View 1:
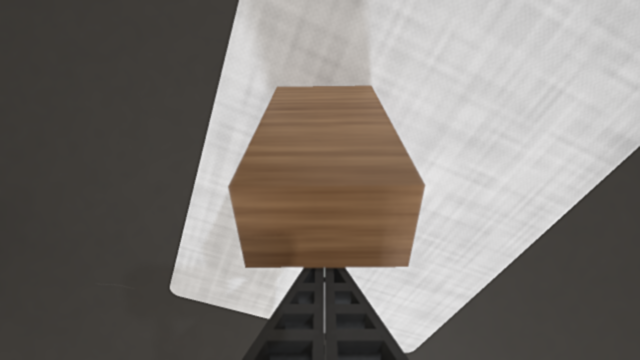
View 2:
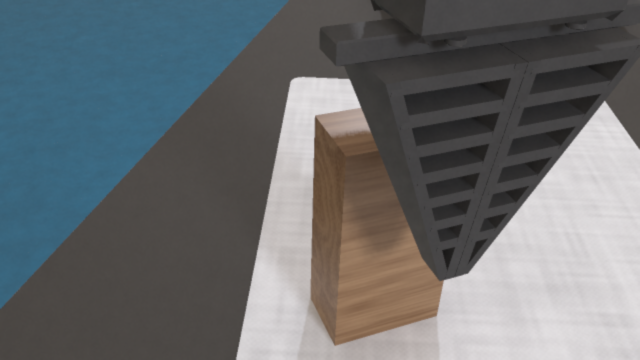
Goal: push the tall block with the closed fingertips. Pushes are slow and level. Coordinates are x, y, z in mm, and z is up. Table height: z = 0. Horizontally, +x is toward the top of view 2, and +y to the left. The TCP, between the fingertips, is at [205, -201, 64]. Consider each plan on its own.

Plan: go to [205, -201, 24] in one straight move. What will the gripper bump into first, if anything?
Nothing

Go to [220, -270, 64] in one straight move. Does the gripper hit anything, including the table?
No.
